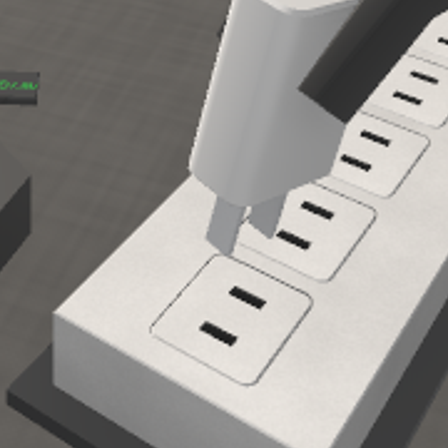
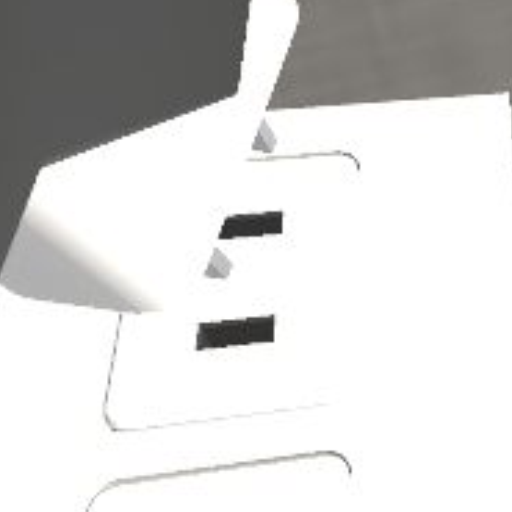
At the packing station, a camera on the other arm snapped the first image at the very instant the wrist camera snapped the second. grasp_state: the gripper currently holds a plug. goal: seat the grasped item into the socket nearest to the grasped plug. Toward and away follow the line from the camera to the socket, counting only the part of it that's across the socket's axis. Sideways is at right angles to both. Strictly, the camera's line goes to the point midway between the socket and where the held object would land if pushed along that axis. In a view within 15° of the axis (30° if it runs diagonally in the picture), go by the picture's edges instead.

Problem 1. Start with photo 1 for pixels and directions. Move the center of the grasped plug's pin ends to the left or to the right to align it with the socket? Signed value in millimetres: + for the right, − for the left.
1
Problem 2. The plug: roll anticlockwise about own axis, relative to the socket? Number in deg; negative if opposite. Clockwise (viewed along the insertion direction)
-16
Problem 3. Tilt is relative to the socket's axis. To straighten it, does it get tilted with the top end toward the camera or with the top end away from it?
Top toward
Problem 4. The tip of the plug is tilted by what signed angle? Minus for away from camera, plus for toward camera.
+6°
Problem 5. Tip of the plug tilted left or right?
Left
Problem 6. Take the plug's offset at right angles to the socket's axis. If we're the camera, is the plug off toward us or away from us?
away from us
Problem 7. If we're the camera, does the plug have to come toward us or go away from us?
toward us
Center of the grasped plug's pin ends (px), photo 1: (239, 239)
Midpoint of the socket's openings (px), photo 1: (233, 315)
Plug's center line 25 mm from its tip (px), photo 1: (269, 138)
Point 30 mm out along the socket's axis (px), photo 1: (247, 207)
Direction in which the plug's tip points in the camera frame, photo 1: [-0.16, 0.88, 0.44]
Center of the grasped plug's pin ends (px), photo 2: (222, 204)
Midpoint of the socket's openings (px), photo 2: (241, 277)
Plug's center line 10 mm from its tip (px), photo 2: (189, 163)
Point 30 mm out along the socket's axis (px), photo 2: (182, 125)
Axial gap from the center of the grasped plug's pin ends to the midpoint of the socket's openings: 19 mm
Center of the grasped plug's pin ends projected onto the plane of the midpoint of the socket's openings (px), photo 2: (255, 292)
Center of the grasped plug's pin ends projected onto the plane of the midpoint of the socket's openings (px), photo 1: (230, 306)
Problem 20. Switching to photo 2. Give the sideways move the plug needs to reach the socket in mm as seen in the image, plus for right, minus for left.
-1 mm
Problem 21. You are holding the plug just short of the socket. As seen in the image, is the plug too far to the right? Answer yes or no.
Yes
